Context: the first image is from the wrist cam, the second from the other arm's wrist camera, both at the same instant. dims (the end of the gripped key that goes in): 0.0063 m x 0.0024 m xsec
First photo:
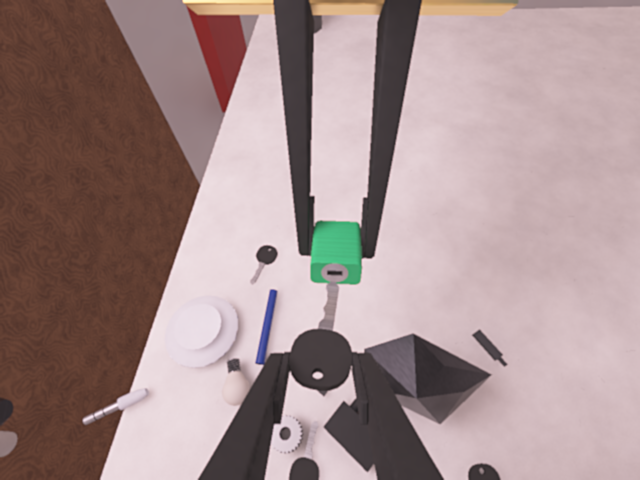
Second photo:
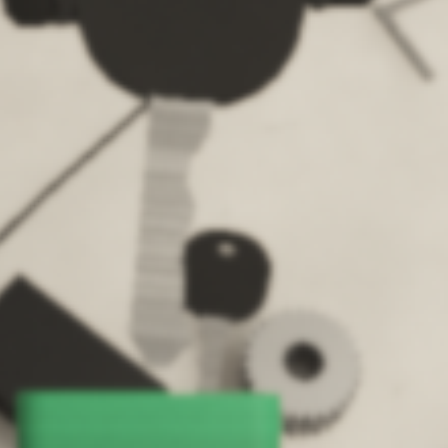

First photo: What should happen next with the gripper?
Tilt the gripped key's rear end 5° right, pivoting on its tip. Move the gripped key 4.2 mm toward the camera. Then push it straight in.

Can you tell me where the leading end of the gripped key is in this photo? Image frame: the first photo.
(333, 283)

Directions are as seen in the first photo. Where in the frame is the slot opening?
(334, 273)

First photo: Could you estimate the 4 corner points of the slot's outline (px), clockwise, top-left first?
(327, 270), (342, 270), (342, 275), (327, 275)

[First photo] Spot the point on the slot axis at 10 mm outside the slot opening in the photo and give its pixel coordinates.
(334, 289)

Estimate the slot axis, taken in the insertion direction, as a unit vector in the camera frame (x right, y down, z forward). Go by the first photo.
[0.06, -0.64, 0.76]

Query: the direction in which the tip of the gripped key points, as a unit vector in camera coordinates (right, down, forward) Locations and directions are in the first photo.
[0.15, -0.64, 0.75]

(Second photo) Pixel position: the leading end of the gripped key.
(158, 368)

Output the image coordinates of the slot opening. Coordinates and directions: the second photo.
(153, 393)

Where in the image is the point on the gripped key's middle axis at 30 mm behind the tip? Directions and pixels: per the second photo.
(184, 68)

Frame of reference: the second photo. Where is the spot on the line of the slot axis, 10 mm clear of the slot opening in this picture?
(152, 286)

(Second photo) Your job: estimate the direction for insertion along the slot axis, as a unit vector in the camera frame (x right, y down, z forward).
[0.00, 0.98, -0.18]

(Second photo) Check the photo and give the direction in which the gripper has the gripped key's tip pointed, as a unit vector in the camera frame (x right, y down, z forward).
[-0.09, 0.98, -0.18]

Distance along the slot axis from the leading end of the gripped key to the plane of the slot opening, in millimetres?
2.5 mm

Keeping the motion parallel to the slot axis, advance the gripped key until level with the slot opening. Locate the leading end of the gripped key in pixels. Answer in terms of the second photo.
(158, 394)

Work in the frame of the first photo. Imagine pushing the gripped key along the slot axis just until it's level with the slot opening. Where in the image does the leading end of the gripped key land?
(333, 279)

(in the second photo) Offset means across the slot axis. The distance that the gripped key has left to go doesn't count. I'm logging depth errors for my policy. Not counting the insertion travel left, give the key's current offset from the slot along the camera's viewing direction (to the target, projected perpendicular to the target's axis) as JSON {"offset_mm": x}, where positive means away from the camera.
{"offset_mm": 4.2}

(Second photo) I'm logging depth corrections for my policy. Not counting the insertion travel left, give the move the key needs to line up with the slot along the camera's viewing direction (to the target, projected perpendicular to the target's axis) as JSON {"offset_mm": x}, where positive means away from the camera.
{"offset_mm": -4.2}
